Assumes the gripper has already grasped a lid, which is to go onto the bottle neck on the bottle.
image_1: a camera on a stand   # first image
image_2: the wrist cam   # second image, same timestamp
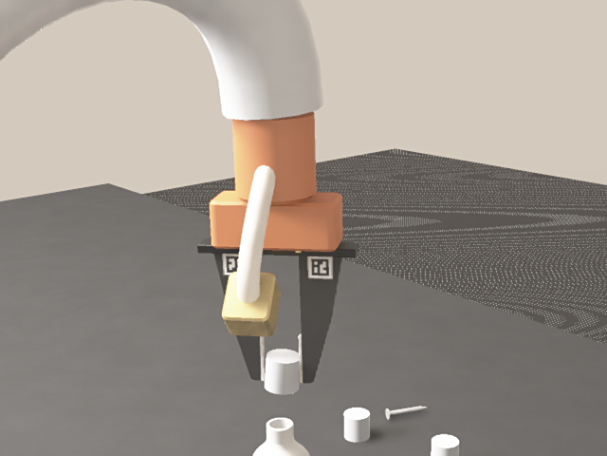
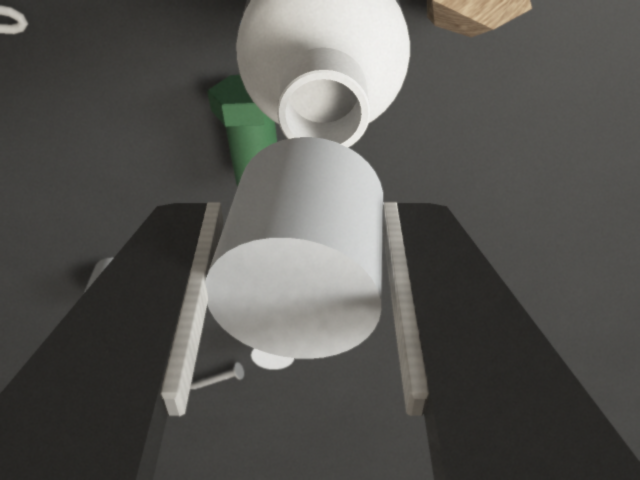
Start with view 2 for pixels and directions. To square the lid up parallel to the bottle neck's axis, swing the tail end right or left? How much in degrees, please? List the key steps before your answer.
Leading end at (311,198)
20 mm back along its center line: (296,281)
If it were straight, that would be at (309,281)
The difference has a component of 13.2 px left
At about 6.87 px/mm, that's 13.2 / 6.87 = 1.9 mm
Its tail end leans asin(1.9 / 20) = 5° that way, so its leading end points right
So: 5° right
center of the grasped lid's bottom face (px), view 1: (281,387)
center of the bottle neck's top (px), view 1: (279,423)
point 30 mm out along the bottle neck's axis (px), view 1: (278,386)
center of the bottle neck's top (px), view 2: (323,115)
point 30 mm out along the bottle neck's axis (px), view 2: (324,201)
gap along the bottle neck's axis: 29.2 mm
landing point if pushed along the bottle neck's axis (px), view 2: (312,115)
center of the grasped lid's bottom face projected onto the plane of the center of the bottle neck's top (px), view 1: (282,424)
